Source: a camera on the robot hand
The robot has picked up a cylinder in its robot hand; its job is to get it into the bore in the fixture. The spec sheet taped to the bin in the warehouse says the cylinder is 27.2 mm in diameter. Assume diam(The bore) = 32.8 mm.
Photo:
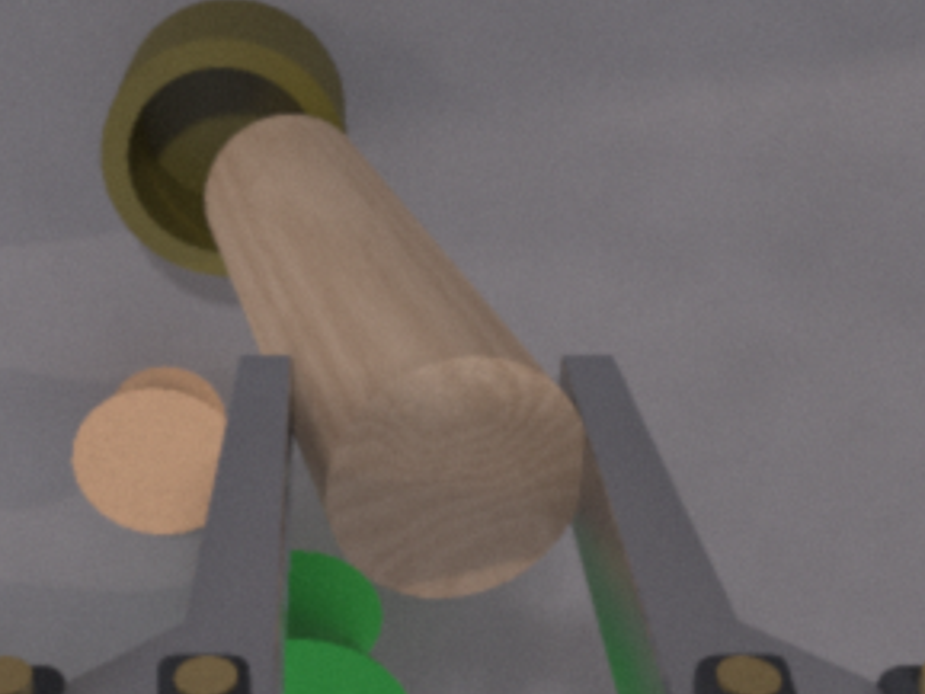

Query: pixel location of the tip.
(288, 197)
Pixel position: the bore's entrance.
(224, 163)
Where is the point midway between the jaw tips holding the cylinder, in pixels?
(424, 406)
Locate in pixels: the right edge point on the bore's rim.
(320, 176)
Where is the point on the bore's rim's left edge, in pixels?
(127, 149)
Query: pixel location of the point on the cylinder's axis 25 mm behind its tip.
(317, 246)
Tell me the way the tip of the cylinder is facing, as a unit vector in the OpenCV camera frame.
[-0.20, -0.43, 0.88]
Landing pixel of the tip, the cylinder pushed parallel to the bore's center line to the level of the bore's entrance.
(289, 176)
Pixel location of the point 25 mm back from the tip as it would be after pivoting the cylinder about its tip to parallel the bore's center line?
(284, 259)
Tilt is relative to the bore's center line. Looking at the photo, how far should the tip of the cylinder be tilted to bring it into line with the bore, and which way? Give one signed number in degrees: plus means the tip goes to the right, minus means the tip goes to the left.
10.6°
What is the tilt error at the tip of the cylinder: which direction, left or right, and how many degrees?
Left, 10.6°
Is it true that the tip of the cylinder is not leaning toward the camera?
Yes
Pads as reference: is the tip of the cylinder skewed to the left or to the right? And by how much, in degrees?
Left, 11.3°
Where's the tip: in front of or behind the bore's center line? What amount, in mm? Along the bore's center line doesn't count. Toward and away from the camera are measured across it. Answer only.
Behind, 0.6 mm
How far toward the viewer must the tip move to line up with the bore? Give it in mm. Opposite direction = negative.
0.6
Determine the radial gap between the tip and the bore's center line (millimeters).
11.3 mm
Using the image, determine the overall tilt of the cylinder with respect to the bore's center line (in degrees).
12.1°
